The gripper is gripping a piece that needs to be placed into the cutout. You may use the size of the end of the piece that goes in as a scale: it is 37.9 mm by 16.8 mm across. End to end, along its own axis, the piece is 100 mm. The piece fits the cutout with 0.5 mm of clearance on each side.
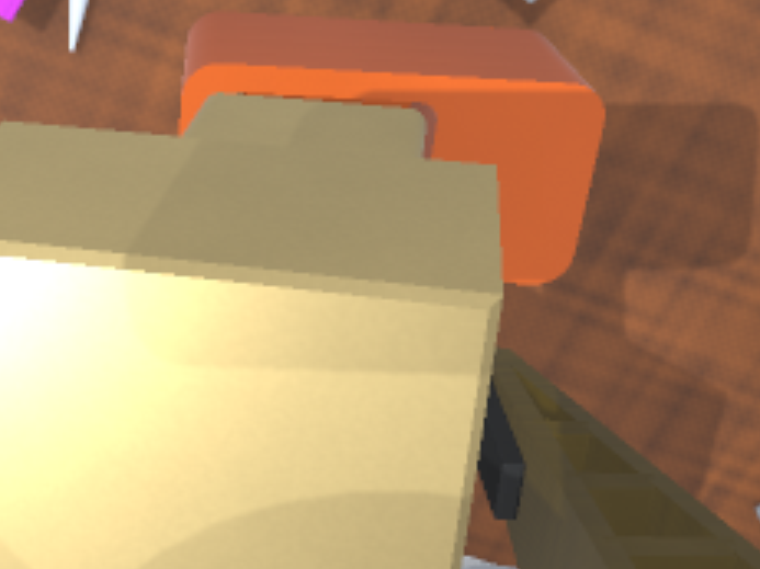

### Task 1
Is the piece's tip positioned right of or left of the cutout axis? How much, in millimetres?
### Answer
2.6 mm left
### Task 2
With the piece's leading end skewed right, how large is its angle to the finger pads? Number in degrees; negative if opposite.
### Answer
+11
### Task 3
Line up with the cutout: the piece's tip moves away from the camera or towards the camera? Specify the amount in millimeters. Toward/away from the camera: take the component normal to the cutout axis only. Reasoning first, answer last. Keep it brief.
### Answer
Leading end at (311, 147), cutout at (325, 144)
Gap along the axis ≈ 10.3 mm
Pushed straight in, it lands at (307, 126)
Its miss has a component of 21.8 px towards the camera
Scale that way ≈ 5.19 px/mm
Offset = 21.8 / 5.19 = 4.2 mm
So: 4.2 mm away
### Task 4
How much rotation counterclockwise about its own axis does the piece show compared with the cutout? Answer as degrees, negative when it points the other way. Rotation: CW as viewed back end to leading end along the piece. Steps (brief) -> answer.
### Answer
Across its leading end, its midline runs from (203, 137) to (422, 157)
Matched to the cutout, that would run from (203, 133) to (422, 161)
So it's rolled about 2° counterclockwise
So: +2
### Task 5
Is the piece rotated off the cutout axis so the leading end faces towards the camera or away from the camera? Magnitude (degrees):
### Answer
3° away
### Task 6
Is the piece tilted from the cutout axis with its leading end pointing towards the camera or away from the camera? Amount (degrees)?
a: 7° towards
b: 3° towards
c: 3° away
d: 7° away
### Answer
c
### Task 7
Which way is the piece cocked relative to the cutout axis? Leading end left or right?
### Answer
Right
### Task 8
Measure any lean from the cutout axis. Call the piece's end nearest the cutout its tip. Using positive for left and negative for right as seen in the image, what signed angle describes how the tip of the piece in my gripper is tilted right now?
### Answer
-11°
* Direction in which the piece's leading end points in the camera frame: [0.19, -0.44, 0.87]
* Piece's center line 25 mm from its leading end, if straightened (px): (322, 207)
